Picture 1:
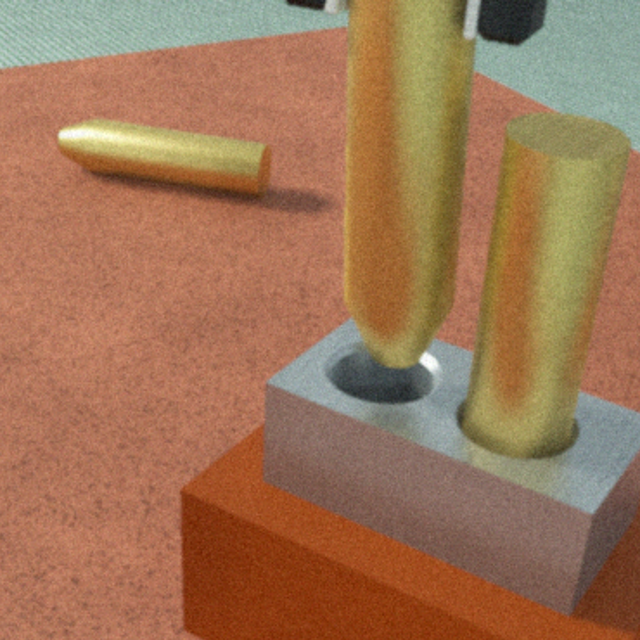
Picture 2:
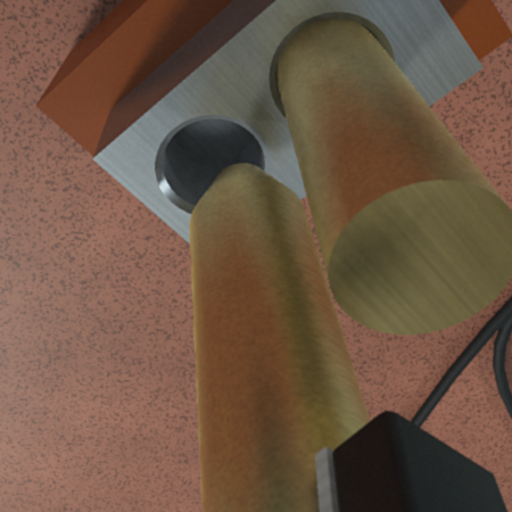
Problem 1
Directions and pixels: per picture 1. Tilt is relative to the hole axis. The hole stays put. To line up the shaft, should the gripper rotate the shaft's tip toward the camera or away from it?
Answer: Rotate the tip 4° toward the camera.
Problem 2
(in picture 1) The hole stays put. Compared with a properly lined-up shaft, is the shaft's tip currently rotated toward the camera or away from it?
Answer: The tip is rotated 4° away from the camera.
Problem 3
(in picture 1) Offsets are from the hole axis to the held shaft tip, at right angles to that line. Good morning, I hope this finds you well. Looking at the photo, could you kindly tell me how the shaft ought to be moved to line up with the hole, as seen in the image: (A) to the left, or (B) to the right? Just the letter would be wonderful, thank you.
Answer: A
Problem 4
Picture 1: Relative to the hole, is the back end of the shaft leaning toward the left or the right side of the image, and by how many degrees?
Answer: Toward the left side, 2 degrees
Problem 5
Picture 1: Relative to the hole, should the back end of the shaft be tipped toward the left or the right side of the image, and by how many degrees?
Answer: Toward the right side, 2 degrees
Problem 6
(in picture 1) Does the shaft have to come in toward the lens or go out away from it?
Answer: out
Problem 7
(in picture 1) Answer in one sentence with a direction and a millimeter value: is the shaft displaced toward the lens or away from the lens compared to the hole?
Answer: It is displaced 6.4 mm toward the lens.
